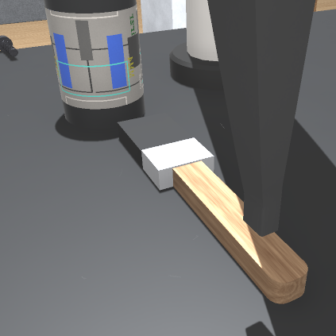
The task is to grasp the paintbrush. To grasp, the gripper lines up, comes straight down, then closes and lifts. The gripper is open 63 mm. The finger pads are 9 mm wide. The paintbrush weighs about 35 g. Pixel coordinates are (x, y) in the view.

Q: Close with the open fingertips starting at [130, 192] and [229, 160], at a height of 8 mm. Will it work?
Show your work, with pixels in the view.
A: Way in: clear.
The fingers overlap it by 5 mm from their tips.
Width at the pads: 34 mm
Once gripped, the pads press on it head-on.
Weight: about 35 g
Center of mass: [189, 175], 2 mm horizontally from the middle of where it's gripped
The pads can hold that.
Answer: Yes.
